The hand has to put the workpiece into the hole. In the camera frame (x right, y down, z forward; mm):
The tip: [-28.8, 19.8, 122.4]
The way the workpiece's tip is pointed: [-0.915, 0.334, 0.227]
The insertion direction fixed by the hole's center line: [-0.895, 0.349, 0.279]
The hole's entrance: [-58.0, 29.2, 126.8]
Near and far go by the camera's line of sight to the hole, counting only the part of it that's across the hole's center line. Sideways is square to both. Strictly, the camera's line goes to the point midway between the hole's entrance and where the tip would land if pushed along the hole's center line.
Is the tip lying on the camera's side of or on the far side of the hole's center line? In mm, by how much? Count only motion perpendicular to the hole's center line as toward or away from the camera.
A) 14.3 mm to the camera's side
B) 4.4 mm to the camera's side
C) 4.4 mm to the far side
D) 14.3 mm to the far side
C
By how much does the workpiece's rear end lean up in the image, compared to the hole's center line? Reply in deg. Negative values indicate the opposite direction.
-1
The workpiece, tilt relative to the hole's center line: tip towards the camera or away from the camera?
Towards
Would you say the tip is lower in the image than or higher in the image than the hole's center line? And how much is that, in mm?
Lower, 1.6 mm
